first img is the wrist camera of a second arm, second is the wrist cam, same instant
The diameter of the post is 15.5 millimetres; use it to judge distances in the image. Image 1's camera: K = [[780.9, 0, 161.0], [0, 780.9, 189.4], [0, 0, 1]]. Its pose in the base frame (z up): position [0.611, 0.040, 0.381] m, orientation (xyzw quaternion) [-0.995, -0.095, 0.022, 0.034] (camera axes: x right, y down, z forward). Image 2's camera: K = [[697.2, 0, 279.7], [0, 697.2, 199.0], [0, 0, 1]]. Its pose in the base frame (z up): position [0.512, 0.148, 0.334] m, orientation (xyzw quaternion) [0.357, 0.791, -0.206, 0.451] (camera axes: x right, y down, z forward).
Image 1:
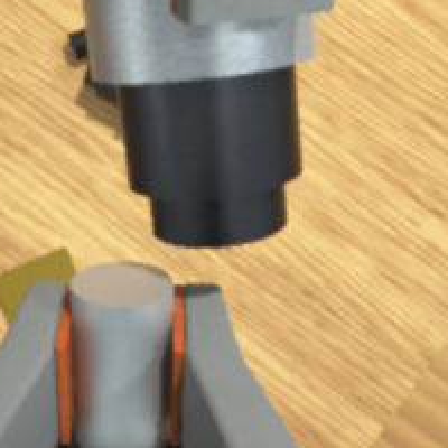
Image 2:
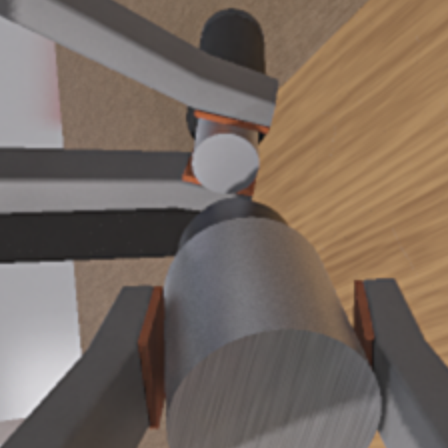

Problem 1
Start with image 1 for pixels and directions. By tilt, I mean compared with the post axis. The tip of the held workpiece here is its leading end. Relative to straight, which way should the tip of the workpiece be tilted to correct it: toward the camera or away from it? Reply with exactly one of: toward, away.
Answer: away
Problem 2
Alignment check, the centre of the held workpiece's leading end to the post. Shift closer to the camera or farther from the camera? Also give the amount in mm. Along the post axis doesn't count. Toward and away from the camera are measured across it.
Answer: 5.3 mm closer
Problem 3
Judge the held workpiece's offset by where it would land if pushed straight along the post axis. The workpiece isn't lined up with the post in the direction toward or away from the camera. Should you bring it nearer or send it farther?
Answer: Nearer
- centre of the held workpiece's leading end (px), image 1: (220, 226)
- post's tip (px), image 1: (122, 282)
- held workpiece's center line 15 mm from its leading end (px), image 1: (210, 130)
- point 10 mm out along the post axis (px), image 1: (122, 221)
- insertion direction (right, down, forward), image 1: [-0.01, 0.94, 0.34]
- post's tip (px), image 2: (225, 164)
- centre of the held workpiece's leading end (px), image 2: (233, 238)
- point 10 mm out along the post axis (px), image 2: (224, 184)
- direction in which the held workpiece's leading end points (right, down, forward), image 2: [-0.16, -0.39, 0.91]
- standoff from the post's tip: 7.3 mm
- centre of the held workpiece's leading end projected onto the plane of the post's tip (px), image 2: (234, 221)
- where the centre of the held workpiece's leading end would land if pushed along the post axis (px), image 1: (218, 269)
